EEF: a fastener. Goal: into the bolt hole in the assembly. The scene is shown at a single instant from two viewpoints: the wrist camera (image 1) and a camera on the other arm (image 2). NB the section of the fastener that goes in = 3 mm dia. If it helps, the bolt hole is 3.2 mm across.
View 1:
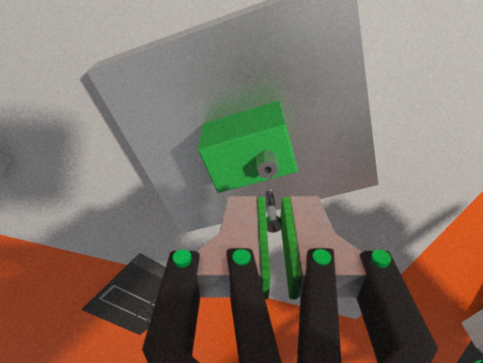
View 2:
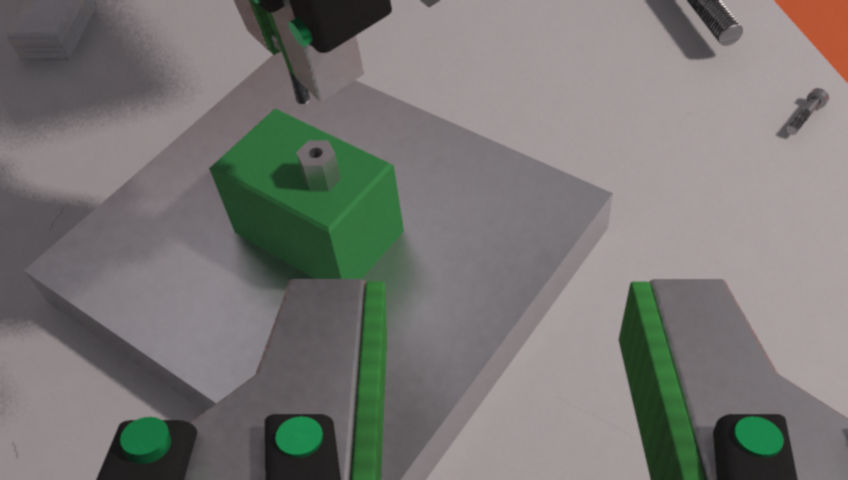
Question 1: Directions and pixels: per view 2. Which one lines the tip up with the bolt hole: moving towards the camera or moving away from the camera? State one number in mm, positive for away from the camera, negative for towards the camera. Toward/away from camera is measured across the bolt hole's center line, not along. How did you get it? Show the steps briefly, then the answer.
View 2: tip at [303, 100], bolt hole at [315, 152]
View 1: tip at [269, 192], bolt hole at [267, 170]
Let g be the gap along the axis, d the offset away from view 2's camera, and s the offset to the right in view 2
s ≈ 0.2 mm
In view 2 it looks 11.3 mm out along the axis: 0.71 g + 0.71 d = 11.3
In view 1 it looks 8.1 mm out along the axis: 0.55 g - 0.42 d - 0.72 s = 8.1
Solving: g = 15.4 mm, d = 0.5 mm
Answer: -0.5
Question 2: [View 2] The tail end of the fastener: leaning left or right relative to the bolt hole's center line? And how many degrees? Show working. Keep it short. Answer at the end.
Tip at [303, 100]
10 mm back along its center line: [293, 63]
If it were straight, that would be at [293, 63]
The difference has a component of 0.0 px right
At about 5.02 px/mm, that's 0.0 / 5.02 = 0.0 mm
Its tail end leans asin(0.0 / 10) = 0° that way
Answer: 0°
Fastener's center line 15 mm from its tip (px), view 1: [272, 220]
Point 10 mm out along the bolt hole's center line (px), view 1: [269, 184]
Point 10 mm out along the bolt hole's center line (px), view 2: [307, 120]
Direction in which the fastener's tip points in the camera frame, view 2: [0.08, 0.61, 0.78]
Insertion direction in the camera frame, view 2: [0.08, 0.61, 0.78]
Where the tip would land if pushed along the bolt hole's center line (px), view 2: [316, 151]
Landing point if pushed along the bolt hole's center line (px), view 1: [266, 169]
